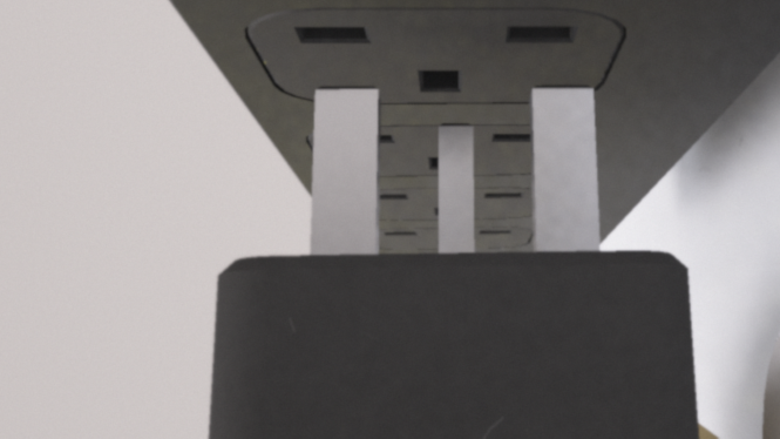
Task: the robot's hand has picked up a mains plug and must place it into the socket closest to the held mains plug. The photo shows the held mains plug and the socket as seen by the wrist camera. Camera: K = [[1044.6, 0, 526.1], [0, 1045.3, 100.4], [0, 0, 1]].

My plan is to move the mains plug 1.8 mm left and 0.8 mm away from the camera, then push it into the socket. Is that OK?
Yes. It's already straight, so go ahead.
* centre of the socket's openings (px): (439, 62)
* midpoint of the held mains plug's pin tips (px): (455, 114)
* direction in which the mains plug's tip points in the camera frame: [-0.02, -0.96, 0.27]
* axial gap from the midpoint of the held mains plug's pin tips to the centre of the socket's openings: 6.3 mm
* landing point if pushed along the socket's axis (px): (455, 60)
